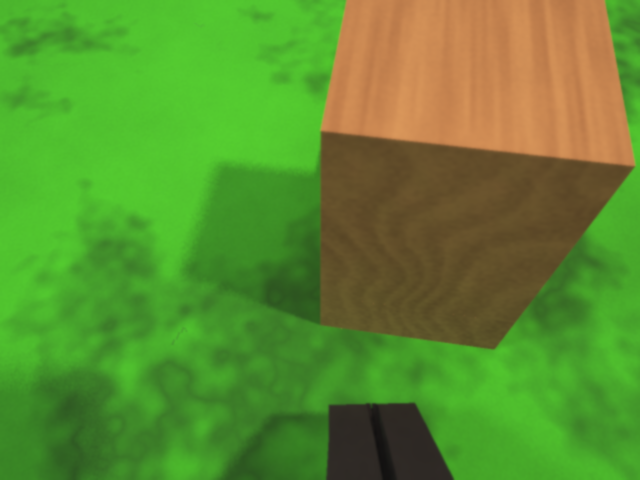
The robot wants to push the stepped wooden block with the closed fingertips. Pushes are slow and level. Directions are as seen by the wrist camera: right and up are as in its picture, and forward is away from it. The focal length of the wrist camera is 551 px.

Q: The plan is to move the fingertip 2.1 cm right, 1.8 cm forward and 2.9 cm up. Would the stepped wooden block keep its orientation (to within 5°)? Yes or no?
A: No

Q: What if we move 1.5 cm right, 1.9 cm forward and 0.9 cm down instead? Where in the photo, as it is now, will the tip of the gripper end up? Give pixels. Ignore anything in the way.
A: (428, 425)
